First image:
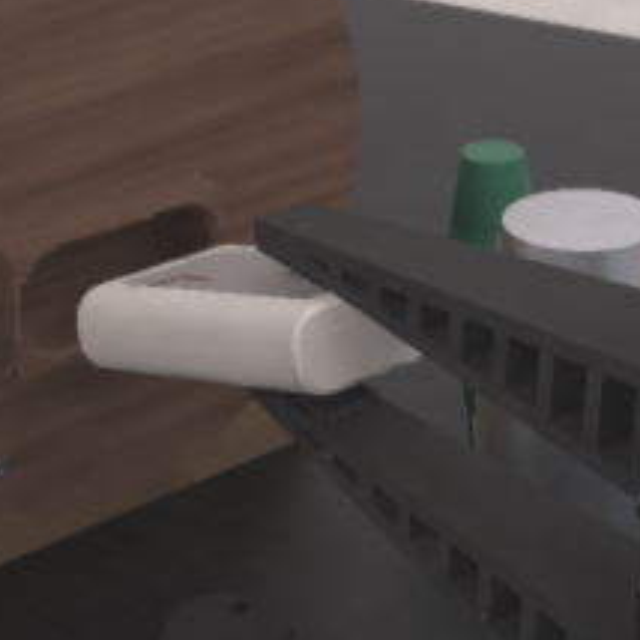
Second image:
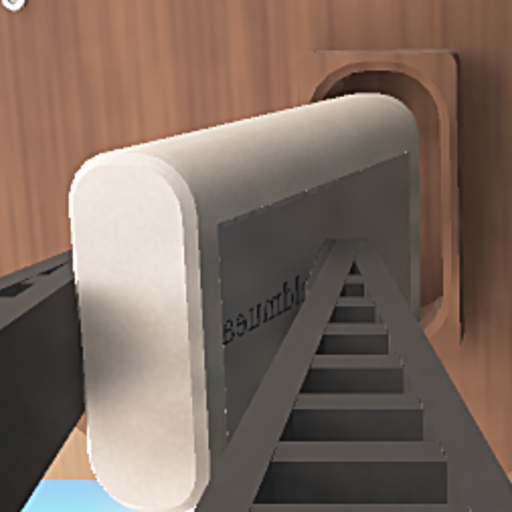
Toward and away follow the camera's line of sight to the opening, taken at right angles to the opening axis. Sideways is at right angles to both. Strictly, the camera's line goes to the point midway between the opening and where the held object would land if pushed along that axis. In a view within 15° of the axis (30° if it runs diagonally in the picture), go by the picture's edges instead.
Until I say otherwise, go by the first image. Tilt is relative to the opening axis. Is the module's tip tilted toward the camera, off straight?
No.
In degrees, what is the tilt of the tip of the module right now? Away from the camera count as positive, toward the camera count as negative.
+10°
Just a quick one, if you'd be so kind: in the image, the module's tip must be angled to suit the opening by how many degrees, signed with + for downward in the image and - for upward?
-12°
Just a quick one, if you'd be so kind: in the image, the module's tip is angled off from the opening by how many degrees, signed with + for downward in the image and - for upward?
+12°
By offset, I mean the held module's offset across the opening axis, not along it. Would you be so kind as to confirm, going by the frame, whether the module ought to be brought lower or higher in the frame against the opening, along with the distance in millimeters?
Higher, 1 mm
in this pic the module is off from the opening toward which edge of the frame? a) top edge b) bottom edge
b
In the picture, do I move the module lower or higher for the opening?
Move it higher in the picture.
